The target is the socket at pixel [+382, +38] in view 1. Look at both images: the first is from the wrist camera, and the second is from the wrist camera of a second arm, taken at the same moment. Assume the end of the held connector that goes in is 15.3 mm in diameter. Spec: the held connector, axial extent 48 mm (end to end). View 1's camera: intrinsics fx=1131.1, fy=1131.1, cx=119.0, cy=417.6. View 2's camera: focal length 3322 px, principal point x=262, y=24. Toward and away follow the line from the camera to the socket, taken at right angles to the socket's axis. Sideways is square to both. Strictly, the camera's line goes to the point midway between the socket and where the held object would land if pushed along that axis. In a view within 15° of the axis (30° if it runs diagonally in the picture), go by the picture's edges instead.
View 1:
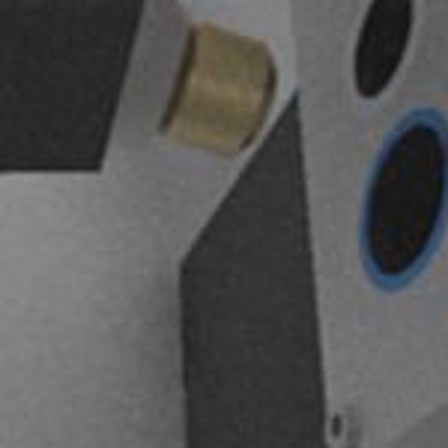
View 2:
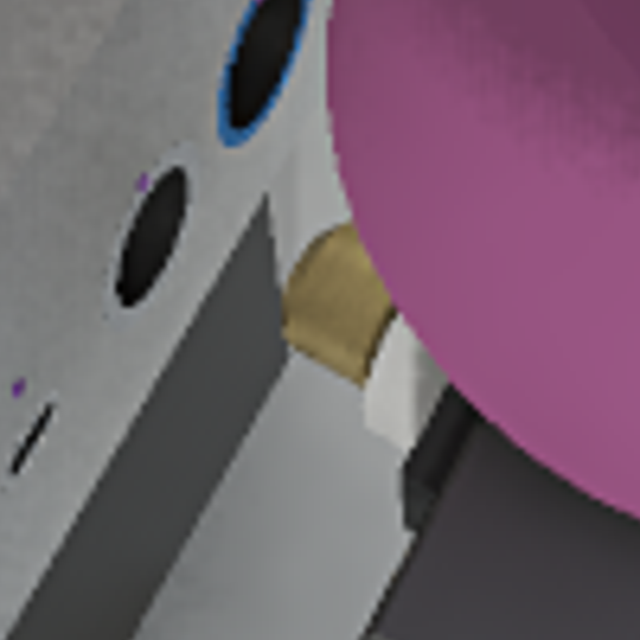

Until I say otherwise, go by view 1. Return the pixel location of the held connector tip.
x=260, y=105
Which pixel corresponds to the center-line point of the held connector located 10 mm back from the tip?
x=189, y=82
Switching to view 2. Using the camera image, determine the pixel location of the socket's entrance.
x=152, y=237
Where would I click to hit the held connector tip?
x=309, y=274
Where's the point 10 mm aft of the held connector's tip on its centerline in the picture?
x=389, y=318
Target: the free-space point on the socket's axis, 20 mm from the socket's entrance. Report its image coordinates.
x=327, y=308
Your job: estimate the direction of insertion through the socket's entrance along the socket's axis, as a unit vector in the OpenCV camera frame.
[-0.89, -0.34, 0.31]
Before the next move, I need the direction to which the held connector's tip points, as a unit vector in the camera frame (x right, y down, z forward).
[-0.82, -0.43, 0.37]
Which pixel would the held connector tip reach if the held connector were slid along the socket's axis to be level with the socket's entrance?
x=193, y=227
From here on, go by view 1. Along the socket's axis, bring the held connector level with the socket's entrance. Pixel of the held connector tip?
x=354, y=125
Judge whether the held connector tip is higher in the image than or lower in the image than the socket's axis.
Lower
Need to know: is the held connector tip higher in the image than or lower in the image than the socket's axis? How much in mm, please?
11.4 mm lower
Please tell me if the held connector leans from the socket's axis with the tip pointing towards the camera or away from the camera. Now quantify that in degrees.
5.4 degrees towards
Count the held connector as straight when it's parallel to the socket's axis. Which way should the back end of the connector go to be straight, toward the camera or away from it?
Toward the camera, by 5.4°.
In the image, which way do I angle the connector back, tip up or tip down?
Tip up
